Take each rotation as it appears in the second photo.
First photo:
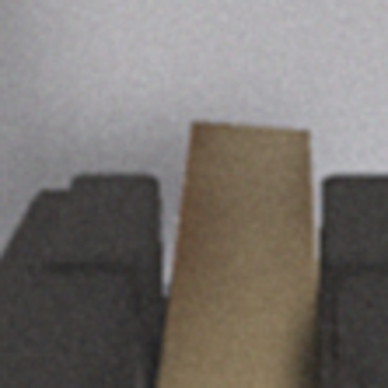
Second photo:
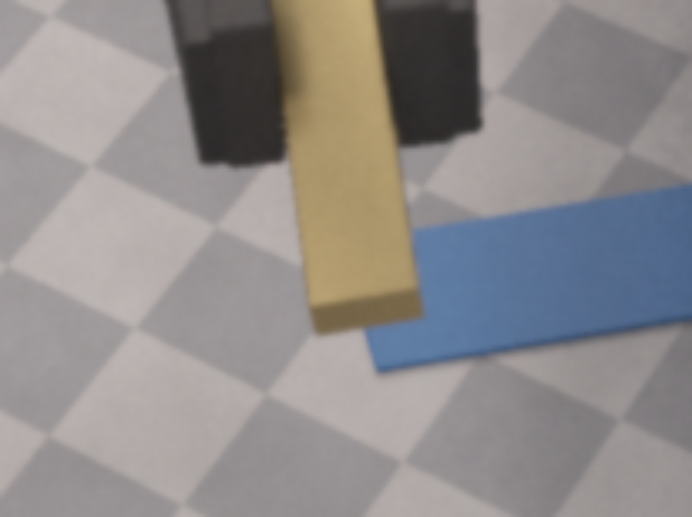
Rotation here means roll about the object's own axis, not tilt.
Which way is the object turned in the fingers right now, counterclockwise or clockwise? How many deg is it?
counterclockwise, 5.1 deg
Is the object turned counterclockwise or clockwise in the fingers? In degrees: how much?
counterclockwise, 5.1 deg
